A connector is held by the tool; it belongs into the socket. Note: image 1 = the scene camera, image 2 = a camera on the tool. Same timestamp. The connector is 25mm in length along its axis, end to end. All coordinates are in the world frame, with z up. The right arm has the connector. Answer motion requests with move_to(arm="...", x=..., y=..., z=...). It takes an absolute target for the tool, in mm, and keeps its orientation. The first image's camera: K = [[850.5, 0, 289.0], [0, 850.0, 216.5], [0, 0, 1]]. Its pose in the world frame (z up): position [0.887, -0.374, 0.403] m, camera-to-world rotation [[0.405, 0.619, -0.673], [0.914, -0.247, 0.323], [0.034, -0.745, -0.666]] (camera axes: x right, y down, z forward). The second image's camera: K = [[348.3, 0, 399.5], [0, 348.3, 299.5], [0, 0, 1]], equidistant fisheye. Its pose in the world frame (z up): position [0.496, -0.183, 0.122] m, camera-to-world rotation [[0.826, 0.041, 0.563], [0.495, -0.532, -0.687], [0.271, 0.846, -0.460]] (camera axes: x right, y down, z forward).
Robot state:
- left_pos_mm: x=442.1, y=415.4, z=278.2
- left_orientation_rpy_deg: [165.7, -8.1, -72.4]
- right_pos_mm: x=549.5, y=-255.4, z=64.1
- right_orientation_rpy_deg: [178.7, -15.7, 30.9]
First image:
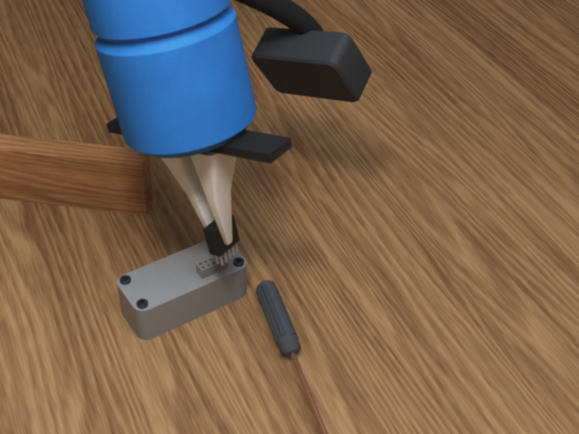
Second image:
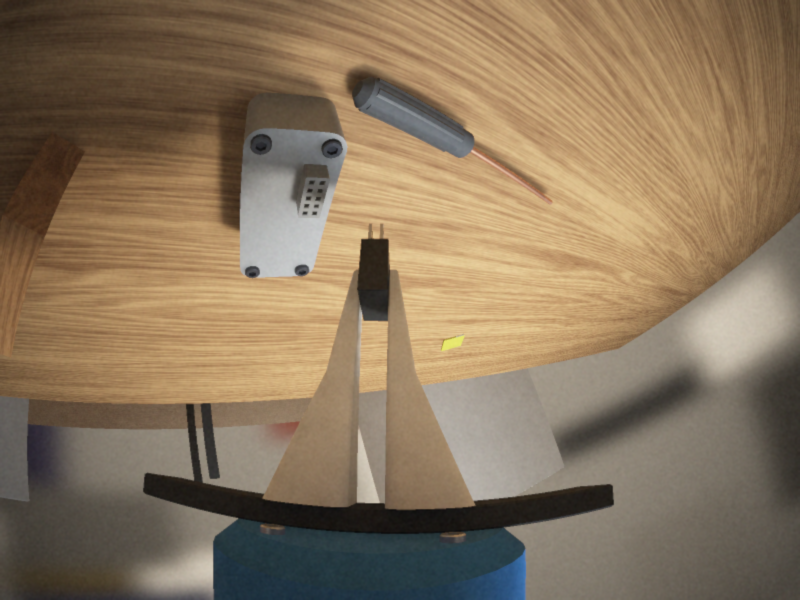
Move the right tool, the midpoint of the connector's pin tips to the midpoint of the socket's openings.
move_to(arm="right", x=531.0, y=-259.0, z=45.6)
